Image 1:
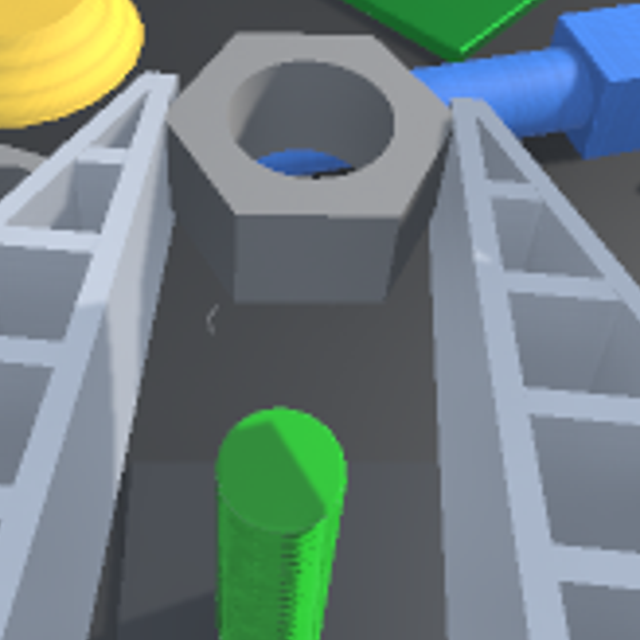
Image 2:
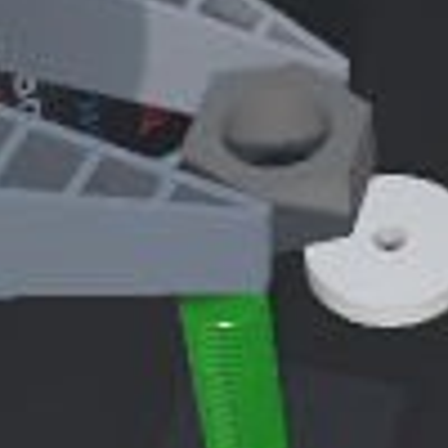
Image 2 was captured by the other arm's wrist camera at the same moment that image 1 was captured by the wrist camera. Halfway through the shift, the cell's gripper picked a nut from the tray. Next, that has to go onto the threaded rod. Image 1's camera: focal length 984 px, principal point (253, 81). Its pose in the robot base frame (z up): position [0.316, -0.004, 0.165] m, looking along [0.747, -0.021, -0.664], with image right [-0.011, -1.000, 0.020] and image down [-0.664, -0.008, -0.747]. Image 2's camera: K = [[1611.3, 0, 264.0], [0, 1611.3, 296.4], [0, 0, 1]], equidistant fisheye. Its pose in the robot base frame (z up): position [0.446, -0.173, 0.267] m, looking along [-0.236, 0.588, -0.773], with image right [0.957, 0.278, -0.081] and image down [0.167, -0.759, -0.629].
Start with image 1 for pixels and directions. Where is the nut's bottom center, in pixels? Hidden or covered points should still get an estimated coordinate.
(303, 205)

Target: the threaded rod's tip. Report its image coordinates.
(281, 465)

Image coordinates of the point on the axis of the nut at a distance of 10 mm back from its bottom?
(308, 141)

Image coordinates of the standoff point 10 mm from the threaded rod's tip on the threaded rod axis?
(284, 421)

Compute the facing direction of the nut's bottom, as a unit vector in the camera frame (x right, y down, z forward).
[-0.02, 0.74, 0.67]

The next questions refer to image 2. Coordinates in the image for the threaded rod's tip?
(222, 290)

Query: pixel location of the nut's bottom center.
(283, 189)

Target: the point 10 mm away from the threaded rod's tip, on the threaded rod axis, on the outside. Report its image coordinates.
(216, 253)

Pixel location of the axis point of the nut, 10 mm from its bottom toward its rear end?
(278, 144)

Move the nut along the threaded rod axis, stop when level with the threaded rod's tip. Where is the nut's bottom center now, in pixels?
(296, 311)

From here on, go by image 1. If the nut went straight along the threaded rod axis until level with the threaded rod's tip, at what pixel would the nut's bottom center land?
(290, 362)

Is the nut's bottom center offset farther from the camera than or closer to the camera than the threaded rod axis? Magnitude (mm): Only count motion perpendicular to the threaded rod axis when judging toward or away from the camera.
14 mm farther

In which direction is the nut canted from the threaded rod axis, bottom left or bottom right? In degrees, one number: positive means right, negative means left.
0

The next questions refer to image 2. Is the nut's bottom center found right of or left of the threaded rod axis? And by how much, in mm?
12 mm right

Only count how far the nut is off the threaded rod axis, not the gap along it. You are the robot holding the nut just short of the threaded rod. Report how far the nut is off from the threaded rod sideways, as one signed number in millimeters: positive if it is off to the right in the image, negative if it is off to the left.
+12 mm
